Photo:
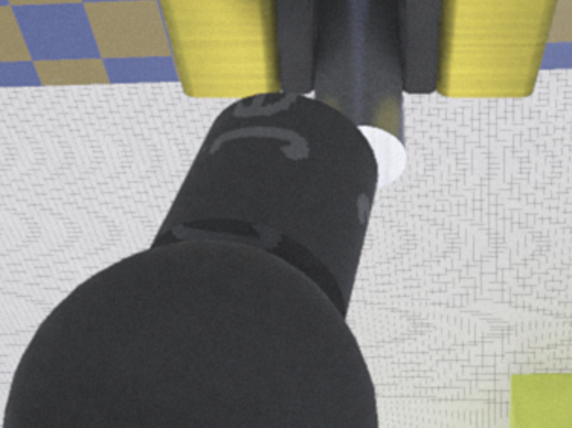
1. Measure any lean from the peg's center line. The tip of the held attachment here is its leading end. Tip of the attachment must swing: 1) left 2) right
1
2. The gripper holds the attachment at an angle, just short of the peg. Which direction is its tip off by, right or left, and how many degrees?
Right, 11 degrees
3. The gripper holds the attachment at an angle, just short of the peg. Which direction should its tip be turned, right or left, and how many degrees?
Left, 11 degrees
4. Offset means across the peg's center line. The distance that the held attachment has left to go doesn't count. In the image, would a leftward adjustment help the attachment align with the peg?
No
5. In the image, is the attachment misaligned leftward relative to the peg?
Yes
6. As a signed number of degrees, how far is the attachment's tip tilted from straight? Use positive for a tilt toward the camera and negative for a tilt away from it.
-7°
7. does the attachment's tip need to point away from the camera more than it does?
no
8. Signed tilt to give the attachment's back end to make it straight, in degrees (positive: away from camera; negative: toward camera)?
+7°
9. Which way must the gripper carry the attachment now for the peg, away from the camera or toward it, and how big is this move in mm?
Away from the camera, 3.9 mm.
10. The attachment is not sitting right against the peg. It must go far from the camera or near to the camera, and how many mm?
Far from the camera, by 3.9 mm.
